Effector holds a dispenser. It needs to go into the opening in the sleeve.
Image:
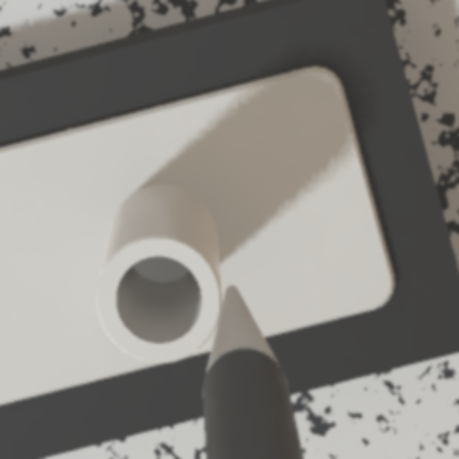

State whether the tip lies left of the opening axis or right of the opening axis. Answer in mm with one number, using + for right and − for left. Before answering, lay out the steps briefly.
Tip at (232, 292), opening at (158, 299)
Gap along the axis ≈ 43.6 mm
Pushed straight in, it lands at (223, 203)
Its miss has a component of 65.0 px right
Scale that way ≈ 6.11 px/mm
Offset = 65.0 / 6.11 = 10.6 mm
Answer: 10.6
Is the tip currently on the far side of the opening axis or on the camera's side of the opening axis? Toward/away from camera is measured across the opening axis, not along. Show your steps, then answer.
Tip at (232, 292), opening at (158, 299)
Gap along the axis ≈ 43.6 mm
Pushed straight in, it lands at (223, 203)
Its miss has a component of 97.3 px towards the camera
Scale that way ≈ 6.18 px/mm
Offset = 97.3 / 6.18 = 15.7 mm
Answer: Camera's side
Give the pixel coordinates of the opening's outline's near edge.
(158, 256)
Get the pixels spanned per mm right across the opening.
6.1
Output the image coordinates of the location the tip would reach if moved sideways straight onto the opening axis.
(150, 413)
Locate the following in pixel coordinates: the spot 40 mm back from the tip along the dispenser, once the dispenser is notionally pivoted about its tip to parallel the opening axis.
(244, 425)
